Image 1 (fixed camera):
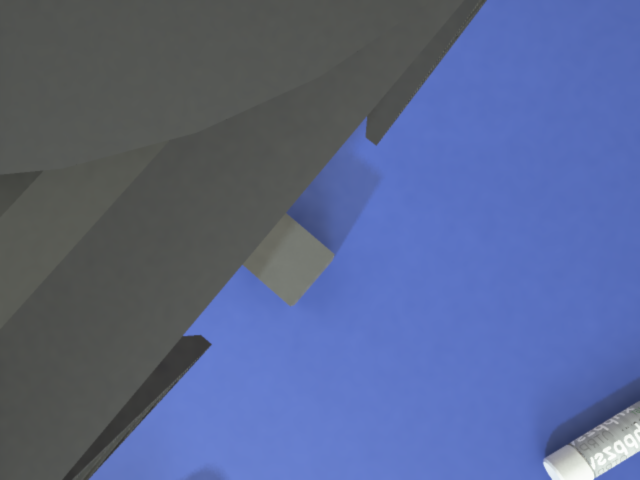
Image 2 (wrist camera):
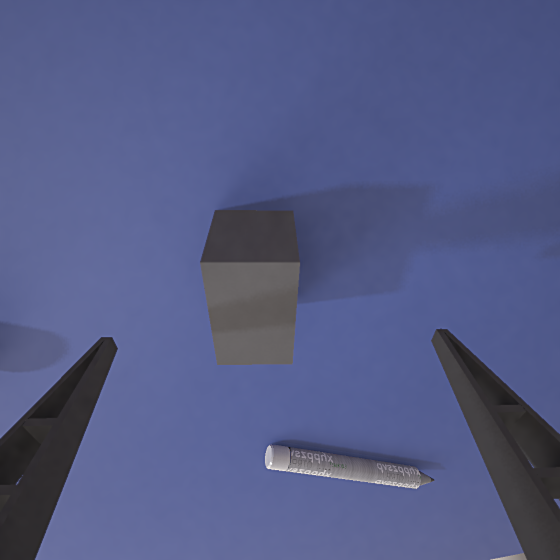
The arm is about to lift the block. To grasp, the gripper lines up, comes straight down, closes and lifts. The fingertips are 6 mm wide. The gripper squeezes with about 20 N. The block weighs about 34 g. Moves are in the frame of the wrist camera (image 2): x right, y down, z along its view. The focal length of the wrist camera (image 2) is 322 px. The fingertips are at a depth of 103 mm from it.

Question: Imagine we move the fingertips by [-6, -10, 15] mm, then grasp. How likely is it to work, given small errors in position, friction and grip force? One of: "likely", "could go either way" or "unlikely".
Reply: likely

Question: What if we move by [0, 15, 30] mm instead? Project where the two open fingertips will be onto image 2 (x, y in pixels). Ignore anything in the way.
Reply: [152, 364] and [398, 358]

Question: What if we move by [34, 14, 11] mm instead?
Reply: [228, 377] and [515, 369]

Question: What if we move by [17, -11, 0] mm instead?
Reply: [169, 308] and [486, 300]

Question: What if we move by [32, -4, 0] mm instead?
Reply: [216, 330] and [533, 322]

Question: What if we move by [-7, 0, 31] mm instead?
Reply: [137, 328] and [381, 322]

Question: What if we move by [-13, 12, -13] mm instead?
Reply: [43, 394] and [408, 384]
